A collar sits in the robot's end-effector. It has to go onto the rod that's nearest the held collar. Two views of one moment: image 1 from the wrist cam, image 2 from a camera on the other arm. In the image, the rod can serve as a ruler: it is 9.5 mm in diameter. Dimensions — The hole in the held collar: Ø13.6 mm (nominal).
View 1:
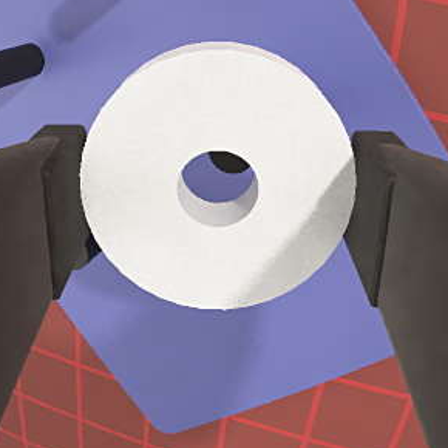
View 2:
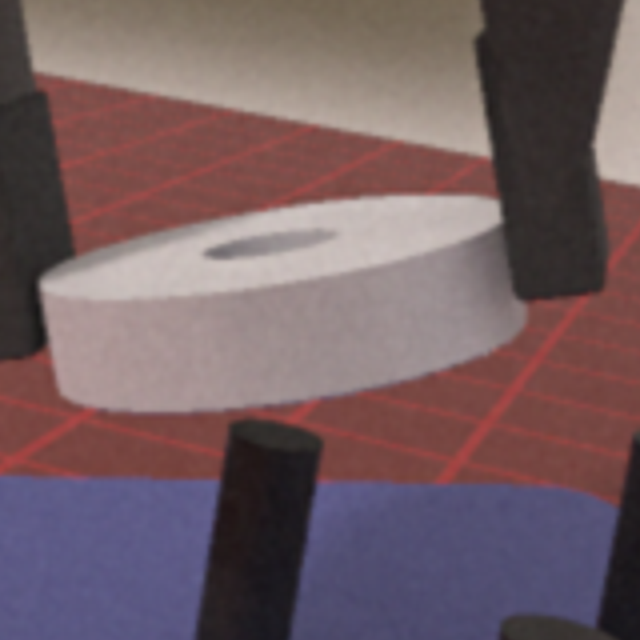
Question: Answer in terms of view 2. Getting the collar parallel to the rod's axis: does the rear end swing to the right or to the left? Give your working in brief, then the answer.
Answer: Leading end at (288, 350)
10 mm back along its center line: (271, 252)
If it were straight, that would be at (304, 253)
The difference has a component of 32.7 px to the left
At about 10.32 px/mm, that's 32.7 / 10.32 = 3.2 mm
Its rear end leans asin(3.2 / 10) = 19° that way, so its leading end points to the right
So: Right
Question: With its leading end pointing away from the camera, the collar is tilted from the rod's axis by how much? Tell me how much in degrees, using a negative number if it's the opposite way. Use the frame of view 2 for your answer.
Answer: -1
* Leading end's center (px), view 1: (218, 168)
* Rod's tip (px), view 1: (231, 150)
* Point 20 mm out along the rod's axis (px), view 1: (193, 185)
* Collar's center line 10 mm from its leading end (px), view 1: (217, 187)
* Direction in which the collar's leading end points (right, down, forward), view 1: [0.03, -0.35, 0.94]
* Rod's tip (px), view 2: (276, 434)
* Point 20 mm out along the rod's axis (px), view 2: (308, 239)
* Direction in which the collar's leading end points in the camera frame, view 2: [0.18, 0.98, 0.09]
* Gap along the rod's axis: 8.4 mm
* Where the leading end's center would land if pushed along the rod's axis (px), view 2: (274, 431)
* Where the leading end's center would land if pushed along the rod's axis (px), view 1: (232, 154)
